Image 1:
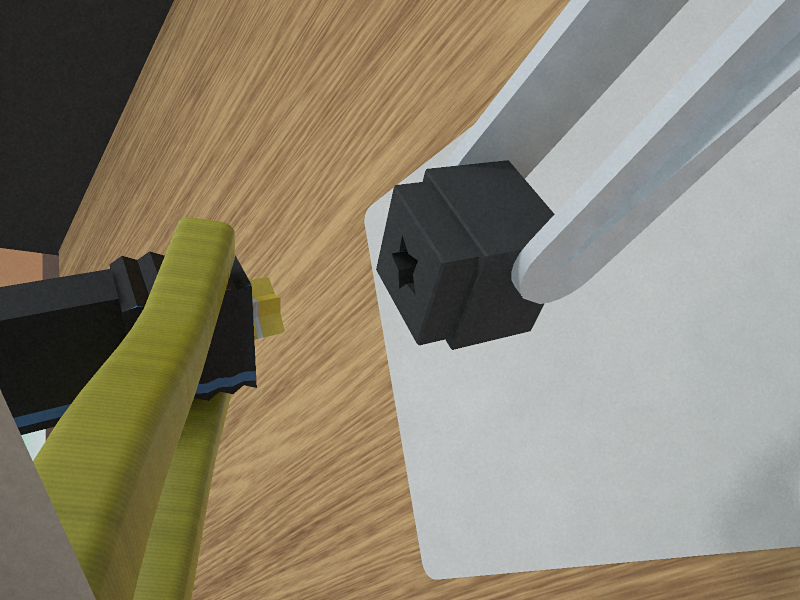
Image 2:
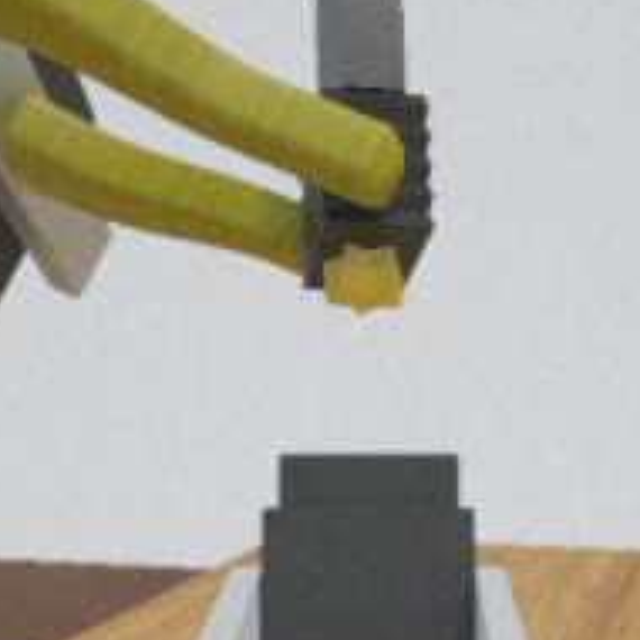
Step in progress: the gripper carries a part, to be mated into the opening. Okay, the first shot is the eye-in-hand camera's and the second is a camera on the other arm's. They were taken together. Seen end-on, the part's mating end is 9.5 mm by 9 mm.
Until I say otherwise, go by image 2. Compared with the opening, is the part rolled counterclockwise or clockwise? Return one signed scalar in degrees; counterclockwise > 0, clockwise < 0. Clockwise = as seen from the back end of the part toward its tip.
11.5
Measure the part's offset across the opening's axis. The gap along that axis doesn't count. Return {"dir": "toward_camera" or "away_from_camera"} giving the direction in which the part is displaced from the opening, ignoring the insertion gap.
{"dir": "away_from_camera"}
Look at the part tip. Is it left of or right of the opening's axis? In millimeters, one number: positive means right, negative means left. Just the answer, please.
-0.7
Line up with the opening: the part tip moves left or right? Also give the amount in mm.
Right, 0.7 mm
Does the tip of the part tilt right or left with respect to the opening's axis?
Right
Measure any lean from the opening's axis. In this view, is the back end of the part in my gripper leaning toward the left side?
Yes
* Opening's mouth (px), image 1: [404, 266]
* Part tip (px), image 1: [275, 307]
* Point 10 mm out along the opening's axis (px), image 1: [350, 276]
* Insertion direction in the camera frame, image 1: [0.90, -0.18, 0.40]
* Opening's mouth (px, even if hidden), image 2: [371, 477]
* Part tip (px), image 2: [366, 301]
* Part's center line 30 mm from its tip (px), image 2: [358, 72]
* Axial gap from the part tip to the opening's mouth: 22.6 mm
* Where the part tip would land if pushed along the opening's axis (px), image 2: [365, 484]
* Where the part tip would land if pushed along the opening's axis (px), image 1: [403, 283]
